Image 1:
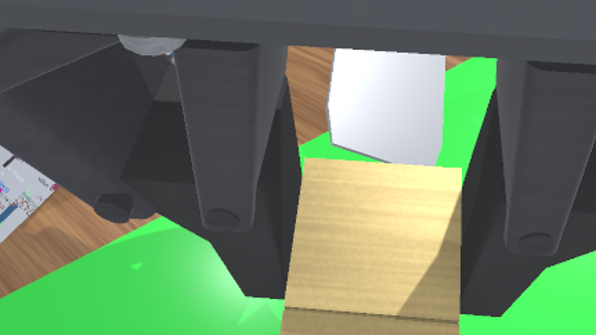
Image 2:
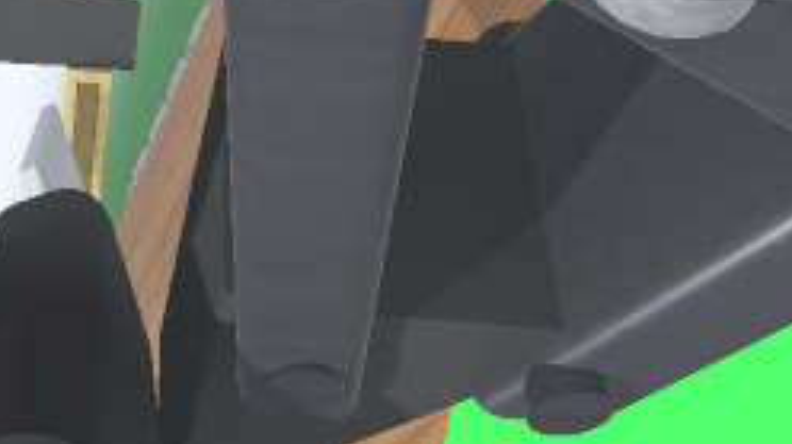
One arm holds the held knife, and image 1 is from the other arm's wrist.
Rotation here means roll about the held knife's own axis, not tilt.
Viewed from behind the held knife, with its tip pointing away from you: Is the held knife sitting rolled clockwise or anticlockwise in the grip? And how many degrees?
23 degrees anticlockwise
